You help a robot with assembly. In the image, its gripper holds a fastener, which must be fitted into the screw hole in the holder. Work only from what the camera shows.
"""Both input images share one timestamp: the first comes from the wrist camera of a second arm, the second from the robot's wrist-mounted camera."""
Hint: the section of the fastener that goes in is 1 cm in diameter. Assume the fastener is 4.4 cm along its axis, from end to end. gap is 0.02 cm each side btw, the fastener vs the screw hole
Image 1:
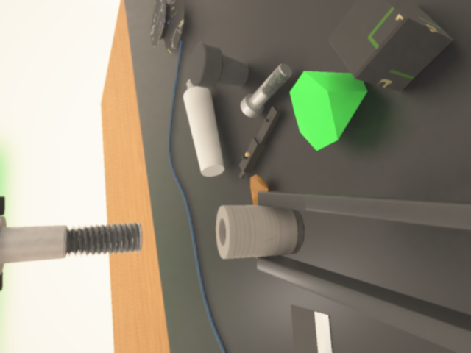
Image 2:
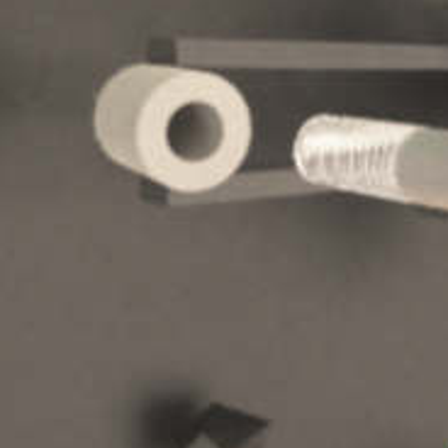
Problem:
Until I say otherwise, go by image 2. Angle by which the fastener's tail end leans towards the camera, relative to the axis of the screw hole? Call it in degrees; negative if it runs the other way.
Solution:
-11
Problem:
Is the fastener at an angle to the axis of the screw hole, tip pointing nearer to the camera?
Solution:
yes
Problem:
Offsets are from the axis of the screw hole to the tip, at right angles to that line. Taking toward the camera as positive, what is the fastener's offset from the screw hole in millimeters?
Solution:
-7.5 mm
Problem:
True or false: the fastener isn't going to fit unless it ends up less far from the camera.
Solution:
True
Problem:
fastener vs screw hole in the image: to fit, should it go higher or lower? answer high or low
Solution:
low
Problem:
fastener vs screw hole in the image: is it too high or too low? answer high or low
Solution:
high
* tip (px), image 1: (139, 237)
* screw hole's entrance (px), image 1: (222, 231)
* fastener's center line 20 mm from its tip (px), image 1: (69, 241)
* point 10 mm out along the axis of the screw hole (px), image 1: (195, 233)
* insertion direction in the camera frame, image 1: [0.96, 0.01, 0.30]
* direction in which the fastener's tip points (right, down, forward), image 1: [0.88, 0.03, 0.48]
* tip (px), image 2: (319, 148)
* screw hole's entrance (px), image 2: (195, 131)
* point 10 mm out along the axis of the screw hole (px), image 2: (217, 138)
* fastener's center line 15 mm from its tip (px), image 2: (389, 160)
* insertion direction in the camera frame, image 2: [-0.49, -0.01, 0.87]
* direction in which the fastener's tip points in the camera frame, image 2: [-0.66, 0.00, 0.76]
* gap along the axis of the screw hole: 29.9 mm
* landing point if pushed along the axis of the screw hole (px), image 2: (240, 126)
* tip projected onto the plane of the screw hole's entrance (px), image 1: (228, 233)
